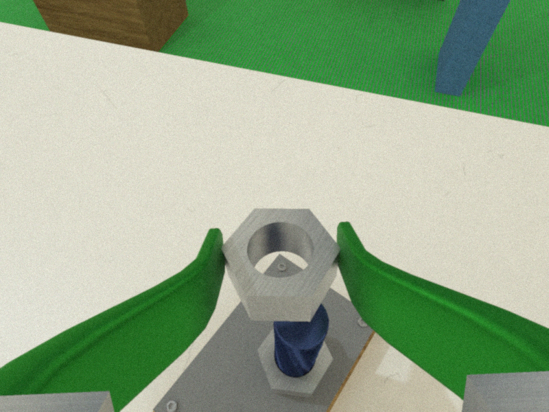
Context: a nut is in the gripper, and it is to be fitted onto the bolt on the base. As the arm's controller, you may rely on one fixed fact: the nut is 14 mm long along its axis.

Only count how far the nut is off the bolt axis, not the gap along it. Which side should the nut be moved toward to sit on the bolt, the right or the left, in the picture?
right
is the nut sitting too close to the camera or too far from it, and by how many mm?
too far from the camera, 9 mm
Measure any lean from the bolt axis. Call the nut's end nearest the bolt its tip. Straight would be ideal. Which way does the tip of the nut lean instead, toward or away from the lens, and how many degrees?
Toward the lens, 7.4°
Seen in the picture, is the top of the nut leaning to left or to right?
left
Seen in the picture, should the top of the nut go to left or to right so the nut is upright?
right
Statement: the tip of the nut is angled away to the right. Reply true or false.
true
